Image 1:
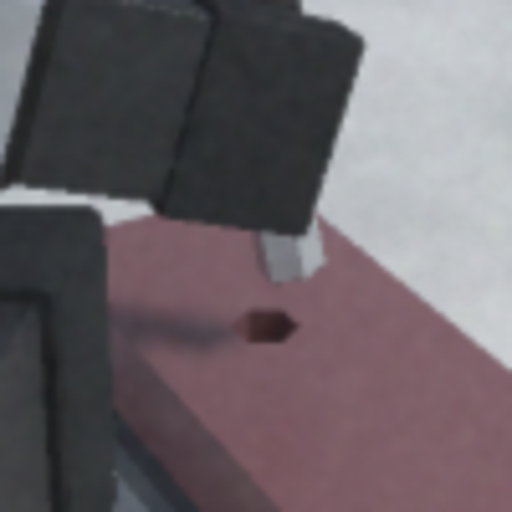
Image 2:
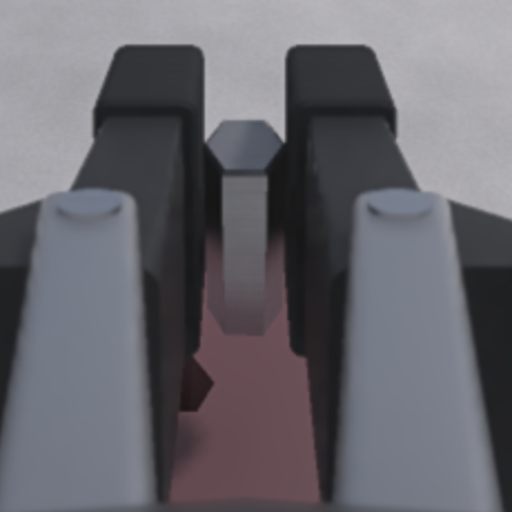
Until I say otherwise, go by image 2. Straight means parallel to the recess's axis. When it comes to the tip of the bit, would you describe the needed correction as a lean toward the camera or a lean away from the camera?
Toward
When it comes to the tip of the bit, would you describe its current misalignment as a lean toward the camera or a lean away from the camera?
Away
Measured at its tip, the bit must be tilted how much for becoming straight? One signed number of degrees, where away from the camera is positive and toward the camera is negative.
-9°
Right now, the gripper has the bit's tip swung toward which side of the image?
Right
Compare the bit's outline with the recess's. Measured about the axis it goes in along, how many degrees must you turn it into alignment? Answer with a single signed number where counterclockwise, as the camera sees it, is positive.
+5 degrees
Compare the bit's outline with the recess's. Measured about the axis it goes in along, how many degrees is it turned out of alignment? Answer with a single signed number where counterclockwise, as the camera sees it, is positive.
-5 degrees
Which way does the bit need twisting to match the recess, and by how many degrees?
Counterclockwise, 5°
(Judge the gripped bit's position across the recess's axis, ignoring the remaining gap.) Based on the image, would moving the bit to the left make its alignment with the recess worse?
No
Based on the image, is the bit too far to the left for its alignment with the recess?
No
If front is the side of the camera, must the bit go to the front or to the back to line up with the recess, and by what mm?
To the front, 1.2 mm.
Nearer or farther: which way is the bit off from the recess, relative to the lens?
Farther
